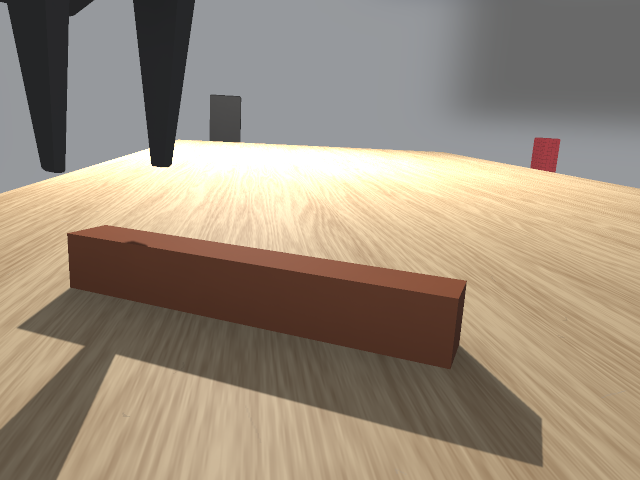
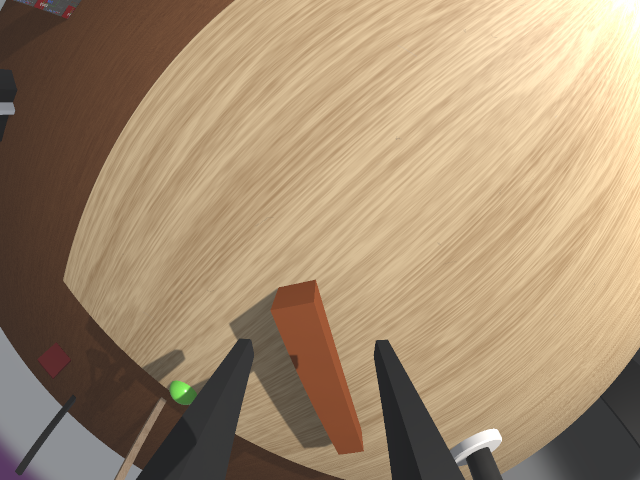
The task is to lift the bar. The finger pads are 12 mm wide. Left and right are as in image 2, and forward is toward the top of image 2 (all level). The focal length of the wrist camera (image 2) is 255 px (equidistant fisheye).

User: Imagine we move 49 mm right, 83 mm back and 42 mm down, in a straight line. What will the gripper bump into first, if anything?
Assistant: The bar

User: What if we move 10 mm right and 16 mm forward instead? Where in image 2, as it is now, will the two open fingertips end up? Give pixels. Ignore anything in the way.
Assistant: (269, 323) and (399, 321)

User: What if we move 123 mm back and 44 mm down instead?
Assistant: (284, 412) and (350, 413)

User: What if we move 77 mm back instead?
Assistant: (270, 426) and (359, 428)

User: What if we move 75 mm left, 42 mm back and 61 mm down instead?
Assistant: (193, 328) and (260, 334)

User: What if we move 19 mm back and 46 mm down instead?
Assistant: (272, 323) and (360, 324)

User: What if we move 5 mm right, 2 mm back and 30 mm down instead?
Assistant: (274, 316) and (375, 316)

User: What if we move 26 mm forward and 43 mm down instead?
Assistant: (265, 266) and (366, 265)
